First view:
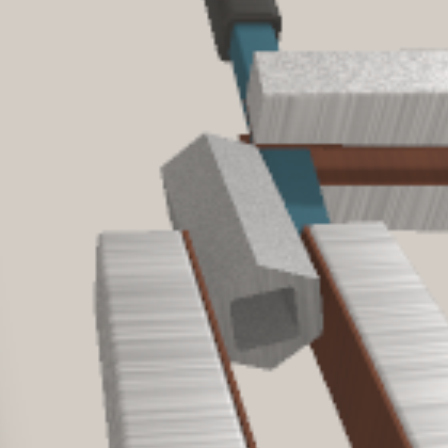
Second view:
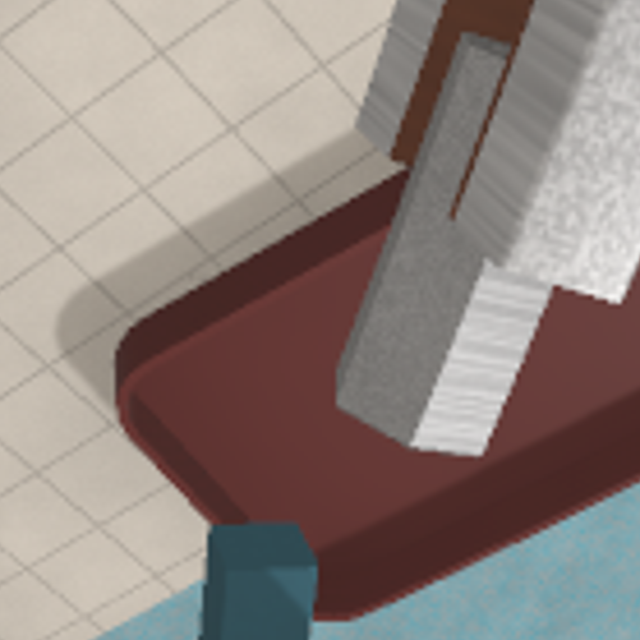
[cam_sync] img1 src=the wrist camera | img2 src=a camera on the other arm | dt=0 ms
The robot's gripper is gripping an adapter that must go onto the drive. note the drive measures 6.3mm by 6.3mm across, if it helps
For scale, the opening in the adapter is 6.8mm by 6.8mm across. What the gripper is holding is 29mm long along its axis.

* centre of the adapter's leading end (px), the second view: (405, 416)
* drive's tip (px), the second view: (263, 545)

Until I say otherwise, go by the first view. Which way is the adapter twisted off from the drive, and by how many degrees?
Counterclockwise, 12°

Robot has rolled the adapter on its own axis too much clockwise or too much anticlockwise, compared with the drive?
anticlockwise
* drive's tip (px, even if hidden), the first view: (306, 246)
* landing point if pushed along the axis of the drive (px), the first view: (209, 167)
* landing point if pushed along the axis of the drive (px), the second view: (402, 442)

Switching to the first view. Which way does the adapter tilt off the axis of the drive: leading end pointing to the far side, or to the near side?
far side
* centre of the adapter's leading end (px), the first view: (212, 180)
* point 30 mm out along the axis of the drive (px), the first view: (352, 435)

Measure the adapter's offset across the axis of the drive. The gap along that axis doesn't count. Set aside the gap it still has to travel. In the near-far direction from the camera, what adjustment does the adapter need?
Move it farther from the camera.
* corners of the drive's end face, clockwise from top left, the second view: (207, 525), (296, 521), (320, 566), (228, 571)
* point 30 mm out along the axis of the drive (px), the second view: (300, 110)
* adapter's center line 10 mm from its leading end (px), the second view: (453, 298)
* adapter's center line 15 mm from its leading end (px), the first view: (237, 247)
